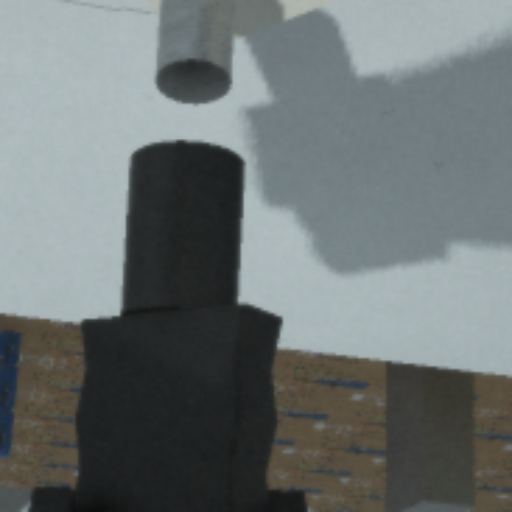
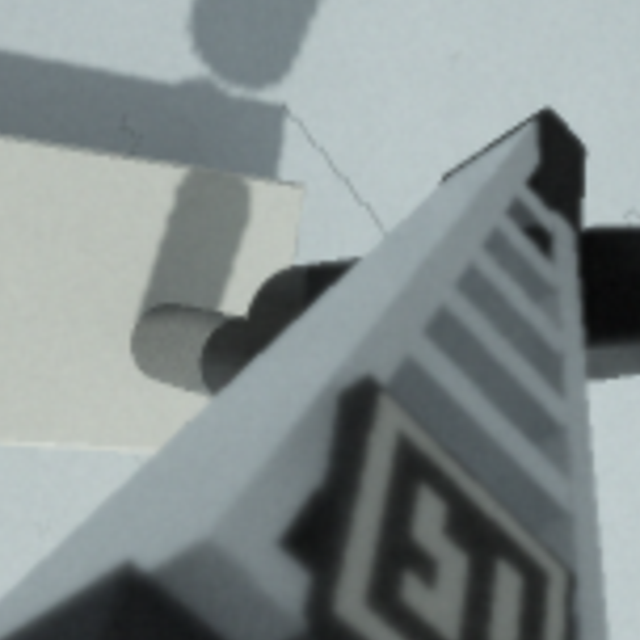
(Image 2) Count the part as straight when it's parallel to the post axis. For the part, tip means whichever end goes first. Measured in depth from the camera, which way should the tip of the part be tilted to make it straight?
Away from the camera
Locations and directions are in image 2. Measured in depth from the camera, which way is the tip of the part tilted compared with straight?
Toward the camera
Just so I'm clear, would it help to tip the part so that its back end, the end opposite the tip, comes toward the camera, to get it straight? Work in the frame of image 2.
Yes
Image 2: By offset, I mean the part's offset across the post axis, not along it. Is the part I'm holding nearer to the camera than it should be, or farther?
It's farther than it should be.
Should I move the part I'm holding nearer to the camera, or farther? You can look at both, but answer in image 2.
I should move it nearer.
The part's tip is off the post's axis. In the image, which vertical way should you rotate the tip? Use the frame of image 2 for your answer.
Up
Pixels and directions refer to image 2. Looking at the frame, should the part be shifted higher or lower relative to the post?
Lower
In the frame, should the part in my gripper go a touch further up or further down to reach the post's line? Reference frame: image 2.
down
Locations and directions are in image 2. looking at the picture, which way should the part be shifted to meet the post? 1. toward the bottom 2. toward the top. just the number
1
